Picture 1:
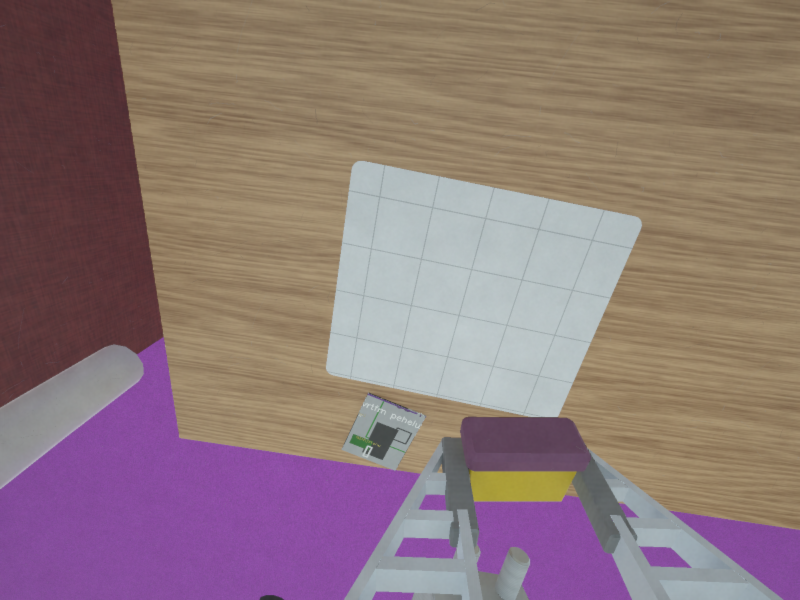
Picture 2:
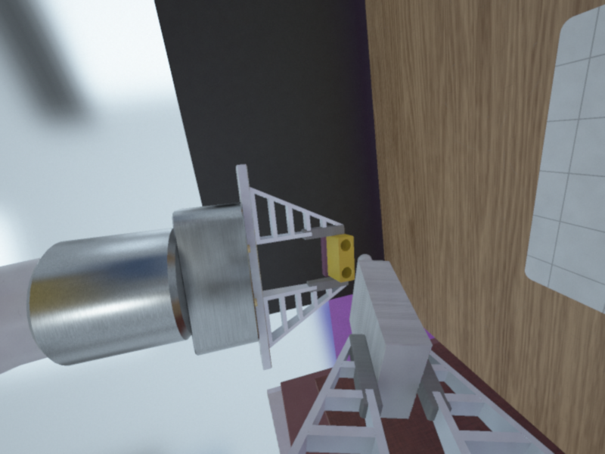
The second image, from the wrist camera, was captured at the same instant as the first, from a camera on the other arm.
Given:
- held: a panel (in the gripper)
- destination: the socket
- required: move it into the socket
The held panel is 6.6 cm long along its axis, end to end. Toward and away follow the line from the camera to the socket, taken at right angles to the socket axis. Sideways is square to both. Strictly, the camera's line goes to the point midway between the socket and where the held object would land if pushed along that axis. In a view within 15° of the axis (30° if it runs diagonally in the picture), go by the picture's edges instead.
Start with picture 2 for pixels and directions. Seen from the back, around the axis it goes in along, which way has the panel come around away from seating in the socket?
Clockwise
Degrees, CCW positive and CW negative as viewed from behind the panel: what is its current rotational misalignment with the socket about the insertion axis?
-2°
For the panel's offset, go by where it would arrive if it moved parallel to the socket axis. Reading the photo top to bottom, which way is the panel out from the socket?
Toward the bottom
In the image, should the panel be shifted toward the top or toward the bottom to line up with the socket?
Toward the top
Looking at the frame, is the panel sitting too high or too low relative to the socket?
Too low
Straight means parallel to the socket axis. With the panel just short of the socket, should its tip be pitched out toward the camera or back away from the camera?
Out toward the camera
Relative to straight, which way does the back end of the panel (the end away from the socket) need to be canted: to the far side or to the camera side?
Far side
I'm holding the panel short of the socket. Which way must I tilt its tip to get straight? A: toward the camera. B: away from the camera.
A
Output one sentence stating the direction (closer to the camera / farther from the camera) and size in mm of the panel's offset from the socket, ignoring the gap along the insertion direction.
The panel is 6 mm closer to the camera.
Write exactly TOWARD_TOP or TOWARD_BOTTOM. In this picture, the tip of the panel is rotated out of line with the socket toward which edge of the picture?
TOWARD_TOP
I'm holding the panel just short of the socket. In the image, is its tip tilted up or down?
Up
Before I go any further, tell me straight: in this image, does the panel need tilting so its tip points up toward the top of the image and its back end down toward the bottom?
No
